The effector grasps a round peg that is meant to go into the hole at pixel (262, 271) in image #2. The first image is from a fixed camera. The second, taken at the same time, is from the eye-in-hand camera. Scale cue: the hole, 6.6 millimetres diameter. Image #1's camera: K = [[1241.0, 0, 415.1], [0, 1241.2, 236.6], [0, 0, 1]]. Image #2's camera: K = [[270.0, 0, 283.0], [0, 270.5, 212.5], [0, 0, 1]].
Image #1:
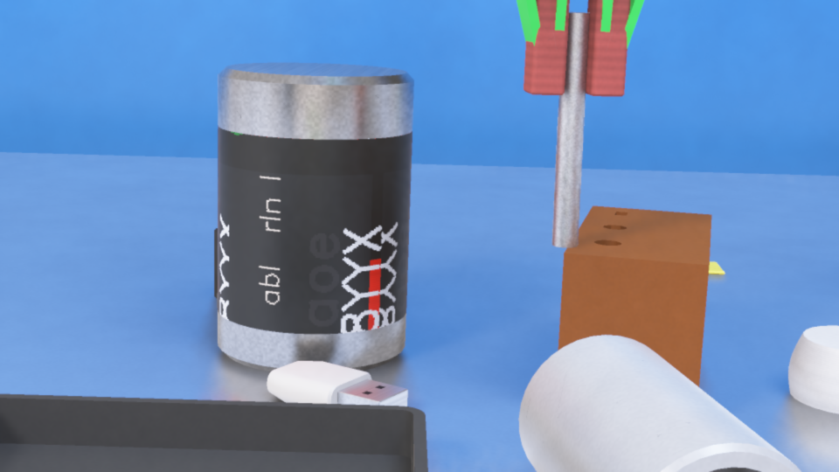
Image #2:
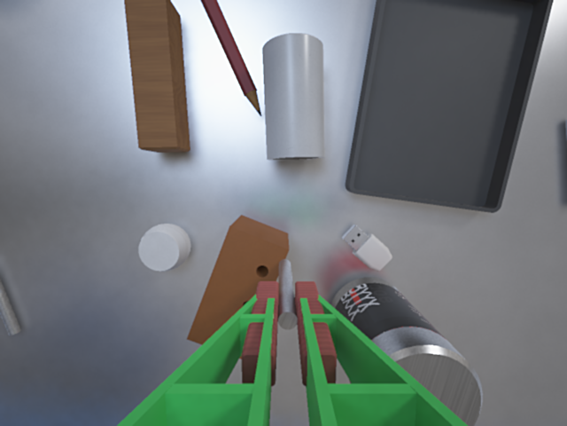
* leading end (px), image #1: [564, 245]
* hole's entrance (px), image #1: [607, 242]
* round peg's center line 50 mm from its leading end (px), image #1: [575, 33]
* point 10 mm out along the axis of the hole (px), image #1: [610, 202]
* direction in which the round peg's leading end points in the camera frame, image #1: [-0.02, 0.98, 0.21]
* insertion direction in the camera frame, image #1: [-0.03, 0.98, 0.20]
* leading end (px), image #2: [284, 264]
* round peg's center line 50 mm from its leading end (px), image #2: [287, 313]
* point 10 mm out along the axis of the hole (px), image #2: [260, 278]
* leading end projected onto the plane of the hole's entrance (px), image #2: [284, 264]
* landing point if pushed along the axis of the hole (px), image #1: [564, 245]

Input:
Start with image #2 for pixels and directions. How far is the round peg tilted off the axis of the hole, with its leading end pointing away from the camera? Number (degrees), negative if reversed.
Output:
0

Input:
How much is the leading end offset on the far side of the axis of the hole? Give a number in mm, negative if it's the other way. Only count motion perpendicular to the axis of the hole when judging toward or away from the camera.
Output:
-5

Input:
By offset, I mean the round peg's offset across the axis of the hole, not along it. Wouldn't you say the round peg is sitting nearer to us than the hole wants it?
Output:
Yes
